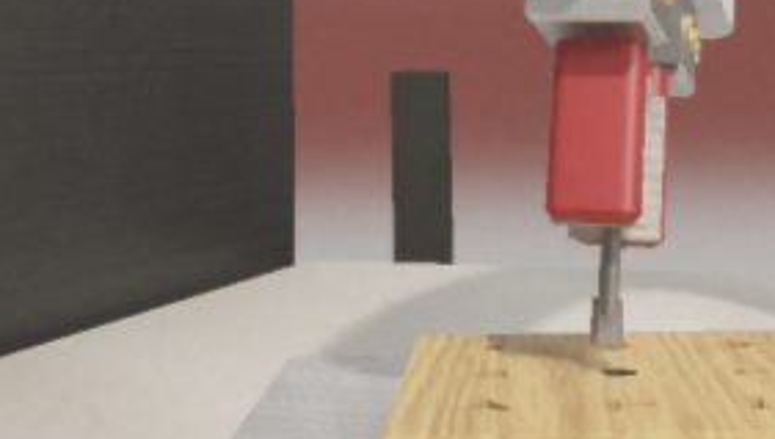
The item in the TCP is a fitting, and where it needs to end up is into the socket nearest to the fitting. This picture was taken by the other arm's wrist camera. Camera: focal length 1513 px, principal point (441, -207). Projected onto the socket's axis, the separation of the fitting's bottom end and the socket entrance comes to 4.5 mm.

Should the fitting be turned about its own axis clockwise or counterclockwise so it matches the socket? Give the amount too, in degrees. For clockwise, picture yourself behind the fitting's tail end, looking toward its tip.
Hard to tell from this view: somewhere between 27° clockwise and 13° counterclockwise. I'd look again from closer, or from another side.
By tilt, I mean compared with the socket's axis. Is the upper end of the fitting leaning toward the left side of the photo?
No
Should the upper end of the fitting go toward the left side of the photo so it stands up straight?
Yes
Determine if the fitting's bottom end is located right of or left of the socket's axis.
Left
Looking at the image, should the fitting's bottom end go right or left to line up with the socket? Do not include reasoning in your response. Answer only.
Right
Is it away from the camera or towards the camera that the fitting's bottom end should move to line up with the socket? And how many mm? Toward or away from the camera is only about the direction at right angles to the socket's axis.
Hard to tell from this view: somewhere between 4.0 mm towards and 7.0 mm away. A closer look or another angle would help.
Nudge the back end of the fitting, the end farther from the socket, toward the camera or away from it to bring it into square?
Toward the camera
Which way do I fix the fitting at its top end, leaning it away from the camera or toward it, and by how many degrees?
Toward the camera, 10°
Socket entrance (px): (619, 372)
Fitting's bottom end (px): (606, 346)
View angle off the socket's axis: 79°
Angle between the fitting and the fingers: 7°
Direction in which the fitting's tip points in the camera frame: [-0.08, 0.94, -0.33]
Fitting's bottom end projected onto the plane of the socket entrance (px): (607, 373)
